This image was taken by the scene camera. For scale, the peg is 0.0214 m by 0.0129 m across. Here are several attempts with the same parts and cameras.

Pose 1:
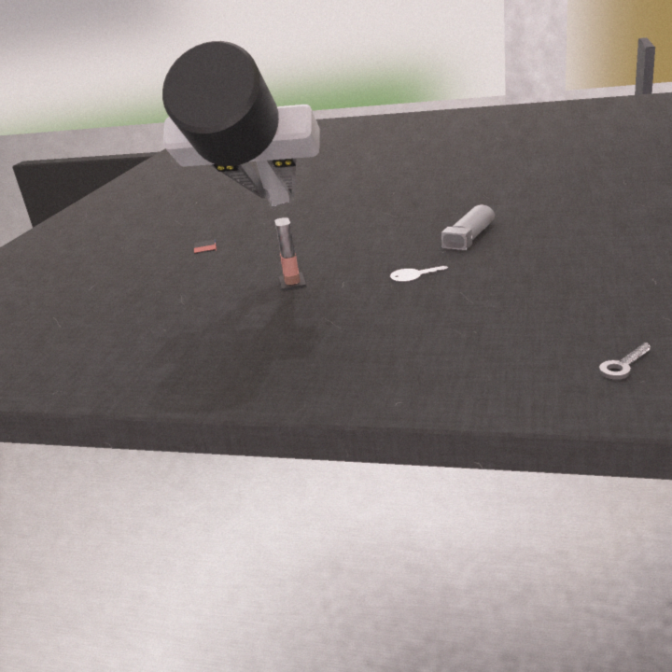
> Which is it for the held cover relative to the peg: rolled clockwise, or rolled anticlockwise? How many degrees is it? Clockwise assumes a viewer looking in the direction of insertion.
4° anticlockwise
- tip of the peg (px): [282, 221]
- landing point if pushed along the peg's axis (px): [282, 222]
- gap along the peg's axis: 21.2 mm

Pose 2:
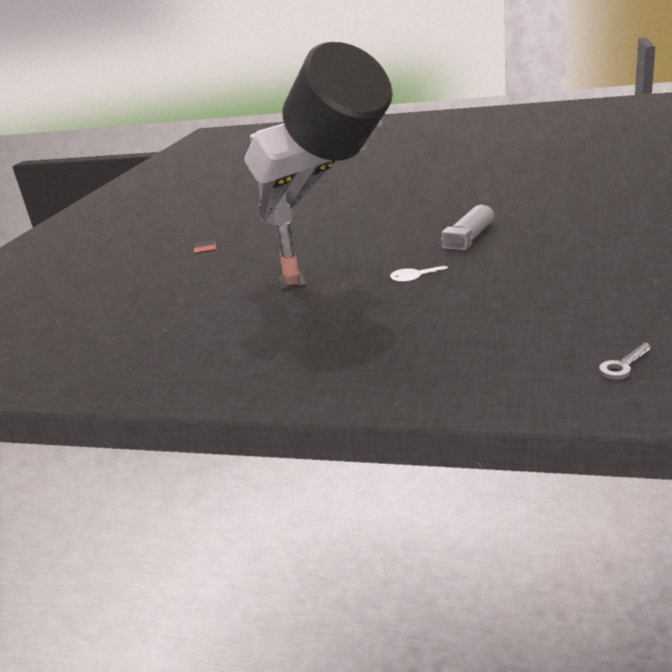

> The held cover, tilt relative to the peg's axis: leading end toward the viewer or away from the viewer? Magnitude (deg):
0°

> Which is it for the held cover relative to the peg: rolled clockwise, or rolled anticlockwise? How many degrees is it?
30° anticlockwise
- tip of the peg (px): [282, 221]
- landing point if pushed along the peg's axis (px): [277, 222]
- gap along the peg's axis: 2.2 mm

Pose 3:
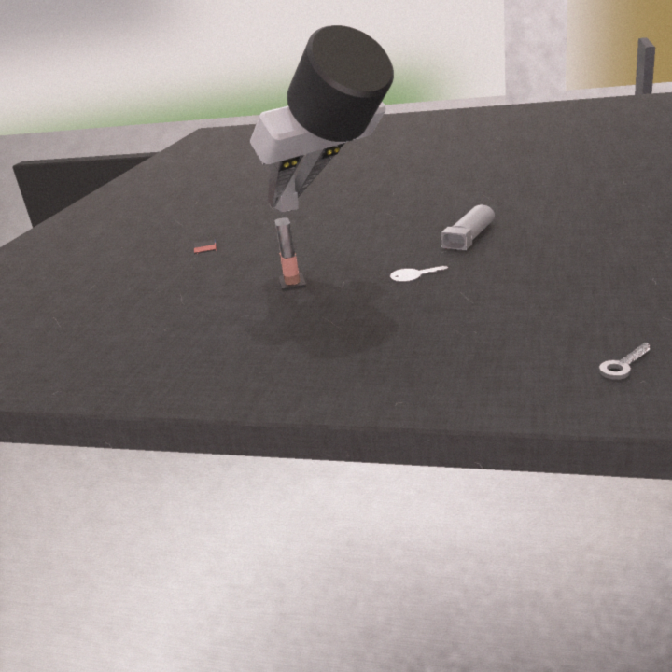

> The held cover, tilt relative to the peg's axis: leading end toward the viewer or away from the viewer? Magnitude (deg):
0°

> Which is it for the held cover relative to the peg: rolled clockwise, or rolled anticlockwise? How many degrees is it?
21° anticlockwise
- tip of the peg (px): [282, 221]
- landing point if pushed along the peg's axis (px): [285, 215]
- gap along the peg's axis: 7.9 mm

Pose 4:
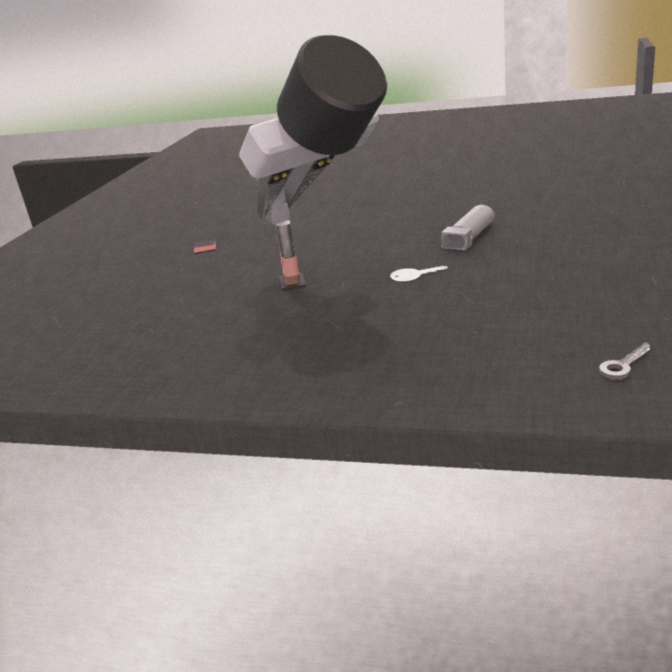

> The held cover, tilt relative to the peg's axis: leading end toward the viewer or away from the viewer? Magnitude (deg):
5° away

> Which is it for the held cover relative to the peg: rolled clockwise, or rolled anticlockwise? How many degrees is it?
16° anticlockwise
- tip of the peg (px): [282, 221]
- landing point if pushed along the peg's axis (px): [277, 223]
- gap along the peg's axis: 5.2 mm

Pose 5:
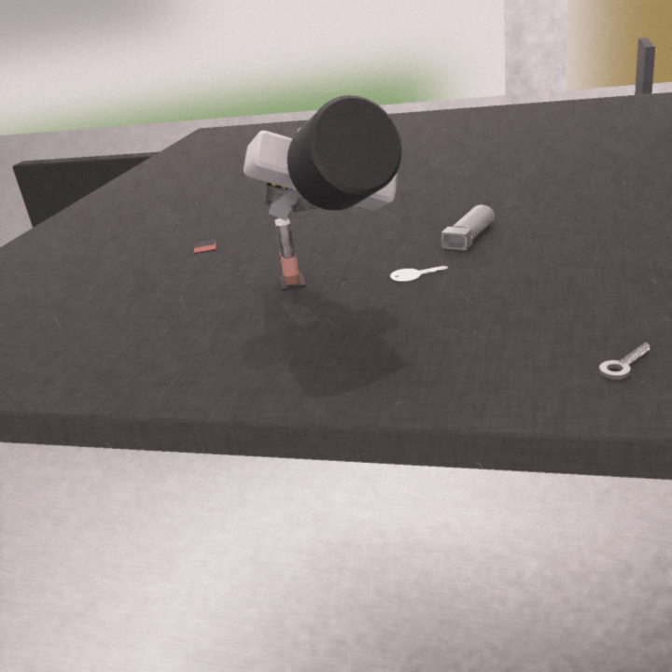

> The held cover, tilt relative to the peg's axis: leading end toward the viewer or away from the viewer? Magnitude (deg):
13° away

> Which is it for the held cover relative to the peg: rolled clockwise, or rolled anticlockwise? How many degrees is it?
19° clockwise
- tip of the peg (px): [282, 221]
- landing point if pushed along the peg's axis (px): [282, 223]
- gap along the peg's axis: 10.7 mm

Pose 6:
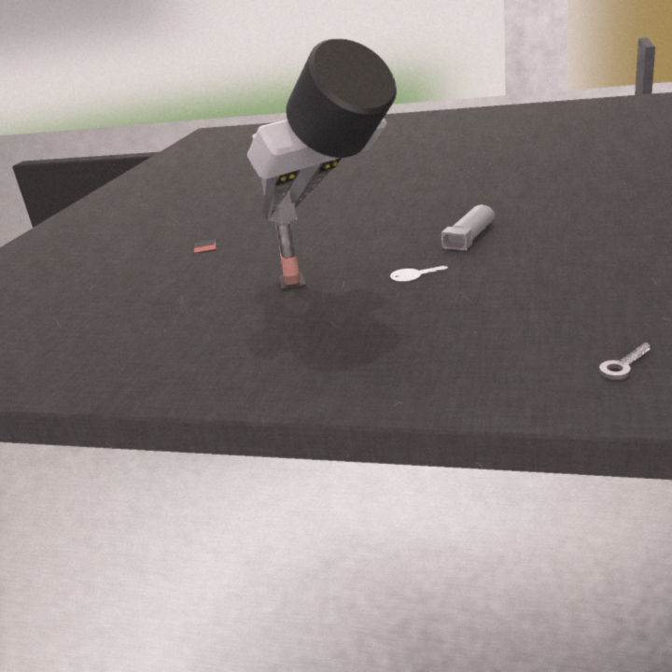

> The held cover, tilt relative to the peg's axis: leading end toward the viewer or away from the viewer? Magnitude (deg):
2° away

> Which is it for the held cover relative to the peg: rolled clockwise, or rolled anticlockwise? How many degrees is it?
28° anticlockwise
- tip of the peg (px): [282, 221]
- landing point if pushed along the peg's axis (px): [282, 221]
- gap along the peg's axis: 2.7 mm

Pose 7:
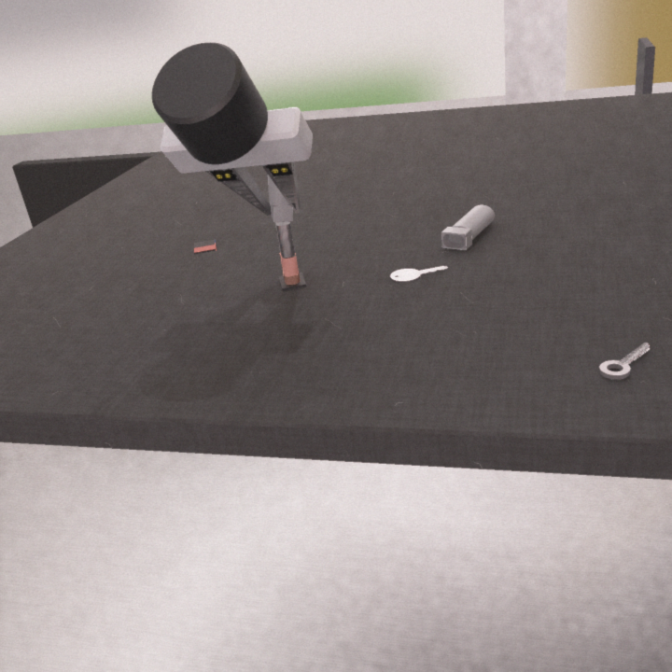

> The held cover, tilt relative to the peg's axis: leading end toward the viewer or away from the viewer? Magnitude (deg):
1° away

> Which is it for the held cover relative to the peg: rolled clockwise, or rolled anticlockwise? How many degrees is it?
2° anticlockwise
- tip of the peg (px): [282, 221]
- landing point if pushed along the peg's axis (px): [282, 223]
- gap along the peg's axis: 5.3 mm
